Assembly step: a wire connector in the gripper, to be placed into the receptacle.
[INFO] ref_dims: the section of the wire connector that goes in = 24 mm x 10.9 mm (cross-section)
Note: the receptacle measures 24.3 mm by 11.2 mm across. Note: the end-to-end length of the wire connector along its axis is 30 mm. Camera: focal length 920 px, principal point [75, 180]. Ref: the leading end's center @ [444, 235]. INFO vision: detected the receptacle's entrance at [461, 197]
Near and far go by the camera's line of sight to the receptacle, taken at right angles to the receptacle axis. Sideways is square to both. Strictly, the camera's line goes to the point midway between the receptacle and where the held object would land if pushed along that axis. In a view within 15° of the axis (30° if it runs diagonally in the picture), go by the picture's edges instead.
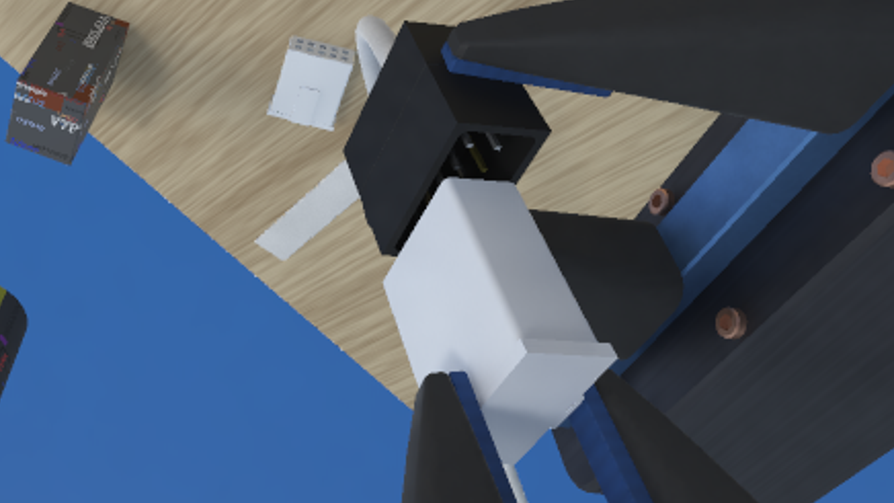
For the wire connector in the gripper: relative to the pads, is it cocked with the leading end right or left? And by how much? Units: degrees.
0°
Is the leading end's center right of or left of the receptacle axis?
Left
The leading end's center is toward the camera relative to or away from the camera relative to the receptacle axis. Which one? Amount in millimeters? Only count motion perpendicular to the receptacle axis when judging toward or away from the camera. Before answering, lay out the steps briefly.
Leading end at [444, 235], receptacle at [461, 197]
Gap along the axis ≈ 1.2 mm
Pushed straight in, it lands at [442, 229]
Its miss has a component of 23.1 px away from the camera
Scale that way ≈ 4.34 px/mm
Offset = 23.1 / 4.34 = 5.3 mm
Answer: Away, 5.3 mm
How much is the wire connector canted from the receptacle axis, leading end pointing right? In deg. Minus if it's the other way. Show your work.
Leading end at [444, 235]
20 mm back along its center line: [492, 348]
If it were straight, that would be at [494, 347]
The difference has a component of 2.3 px left
At about 8.0 px/mm, that's 2.3 / 8.0 = 0.3 mm
Its rear end leans asin(0.3 / 20) = 1° that way, so its leading end points right
Answer: 1
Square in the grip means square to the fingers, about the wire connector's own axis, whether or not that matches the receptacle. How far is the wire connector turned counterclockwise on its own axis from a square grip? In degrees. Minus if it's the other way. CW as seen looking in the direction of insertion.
-8
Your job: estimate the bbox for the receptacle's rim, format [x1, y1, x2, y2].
[392, 130, 538, 255]
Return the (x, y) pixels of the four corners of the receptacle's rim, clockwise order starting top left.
[461, 130], [538, 137], [460, 255], [392, 250]
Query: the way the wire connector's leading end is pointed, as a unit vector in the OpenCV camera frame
[-0.03, -0.71, 0.71]
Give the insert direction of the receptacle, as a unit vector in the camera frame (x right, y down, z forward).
[-0.04, -0.70, 0.72]
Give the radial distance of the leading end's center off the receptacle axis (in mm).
6.8 mm
